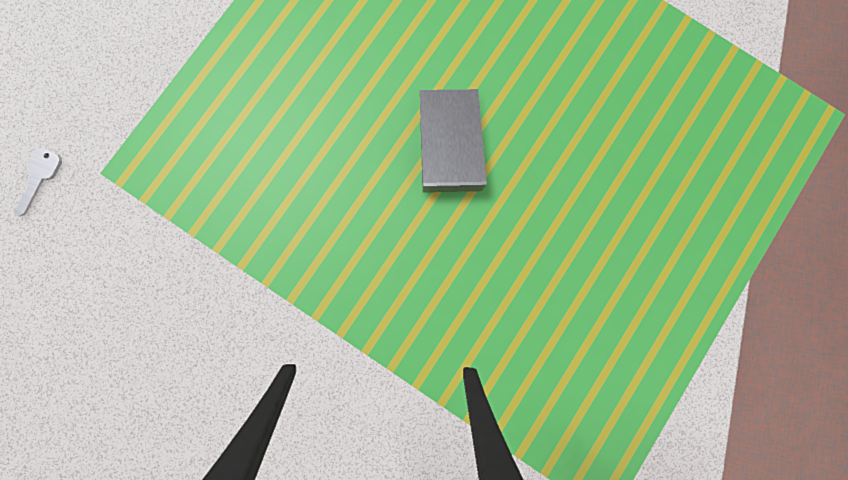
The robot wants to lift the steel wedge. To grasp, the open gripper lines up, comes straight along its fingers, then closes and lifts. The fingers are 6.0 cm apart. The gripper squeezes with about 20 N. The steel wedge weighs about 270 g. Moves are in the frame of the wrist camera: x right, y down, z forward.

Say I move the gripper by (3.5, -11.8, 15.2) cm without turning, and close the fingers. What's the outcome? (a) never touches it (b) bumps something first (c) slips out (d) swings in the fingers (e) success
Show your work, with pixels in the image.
Open fingertips: (407, 134) and (496, 136)
Their height above the table: 1.0 cm
Way in: clear.
The fingers overlap it by 0.4 cm from their tips.
Width at the pads: 4.0 cm
Once gripped, the pads press on it head-on.
Weight: about 270 g
Center of mass: (451, 150)
The pads can hold that.
Answer: e
